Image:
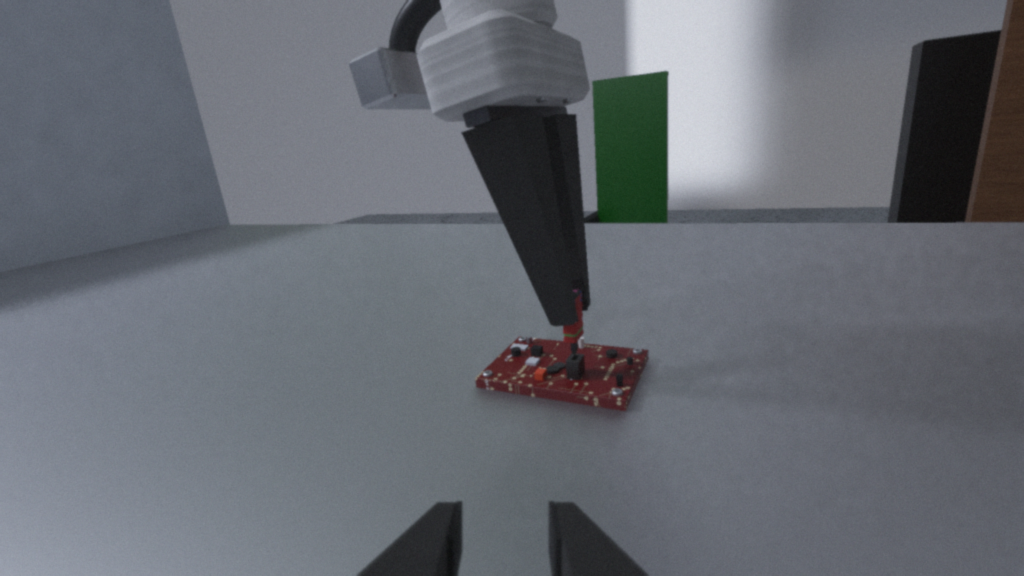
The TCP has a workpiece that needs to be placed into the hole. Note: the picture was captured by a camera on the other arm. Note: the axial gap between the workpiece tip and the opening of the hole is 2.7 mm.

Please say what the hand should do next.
It's lined up and straight, so push it straight in.
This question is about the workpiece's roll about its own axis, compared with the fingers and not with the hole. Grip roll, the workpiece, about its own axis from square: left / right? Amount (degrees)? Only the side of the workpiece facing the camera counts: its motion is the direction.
Can't tell exactly from this view: somewhere between 20° left and 25° right. I'd look again from closer, or from another side.
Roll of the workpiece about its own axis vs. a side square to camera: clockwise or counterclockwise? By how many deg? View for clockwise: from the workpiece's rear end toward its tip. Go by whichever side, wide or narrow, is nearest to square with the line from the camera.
Hard to tell from this view: probably between 28° clockwise and 17° counterclockwise. I'd look again from closer, or from another side.
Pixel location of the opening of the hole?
[575, 357]
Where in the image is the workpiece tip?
[574, 353]
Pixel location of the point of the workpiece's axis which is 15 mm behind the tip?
[573, 327]
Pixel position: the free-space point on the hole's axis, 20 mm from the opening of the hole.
[573, 323]
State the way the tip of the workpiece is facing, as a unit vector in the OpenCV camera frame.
[0.10, 0.95, 0.31]
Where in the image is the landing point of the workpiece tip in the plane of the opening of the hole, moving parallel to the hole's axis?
[575, 357]
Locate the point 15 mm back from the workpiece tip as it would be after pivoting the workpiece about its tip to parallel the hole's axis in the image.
[573, 327]
